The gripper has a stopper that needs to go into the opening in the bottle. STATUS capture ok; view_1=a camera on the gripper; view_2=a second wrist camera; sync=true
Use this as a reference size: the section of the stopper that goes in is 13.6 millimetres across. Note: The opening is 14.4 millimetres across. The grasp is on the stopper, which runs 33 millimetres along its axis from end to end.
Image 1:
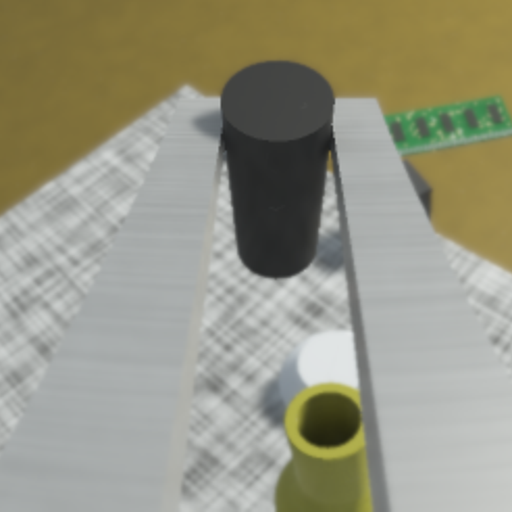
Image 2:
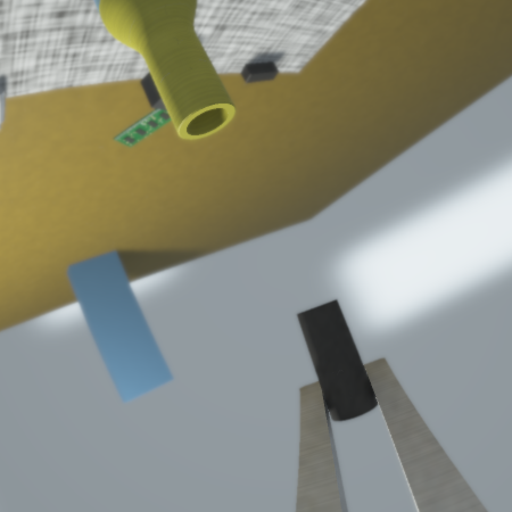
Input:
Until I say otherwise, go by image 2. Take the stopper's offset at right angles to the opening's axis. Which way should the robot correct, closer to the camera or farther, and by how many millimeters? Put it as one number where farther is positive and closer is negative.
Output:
-1.3 mm

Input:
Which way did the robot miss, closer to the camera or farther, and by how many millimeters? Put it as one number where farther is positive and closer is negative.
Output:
+1.3 mm

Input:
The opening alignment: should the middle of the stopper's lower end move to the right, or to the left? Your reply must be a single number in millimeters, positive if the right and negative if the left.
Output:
-4.4

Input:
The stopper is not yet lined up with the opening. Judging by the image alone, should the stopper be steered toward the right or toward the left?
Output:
Toward the left

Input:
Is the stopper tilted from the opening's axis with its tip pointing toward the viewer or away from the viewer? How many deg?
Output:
Away, 2 degrees
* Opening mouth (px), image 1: (328, 419)
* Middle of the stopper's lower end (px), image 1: (276, 245)
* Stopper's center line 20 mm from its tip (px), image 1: (277, 164)
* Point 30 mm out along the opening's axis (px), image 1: (319, 358)
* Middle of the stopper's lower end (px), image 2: (316, 306)
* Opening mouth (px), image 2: (207, 122)
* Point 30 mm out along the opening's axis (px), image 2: (248, 204)
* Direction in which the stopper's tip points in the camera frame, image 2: [-0.34, -0.93, 0.12]
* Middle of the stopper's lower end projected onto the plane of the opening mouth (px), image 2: (220, 117)
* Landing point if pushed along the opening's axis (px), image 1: (308, 414)

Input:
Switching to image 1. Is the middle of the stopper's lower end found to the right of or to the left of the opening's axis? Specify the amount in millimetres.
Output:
Left, 4.1 mm

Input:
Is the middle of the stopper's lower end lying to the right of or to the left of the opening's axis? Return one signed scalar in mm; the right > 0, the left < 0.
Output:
-4.1
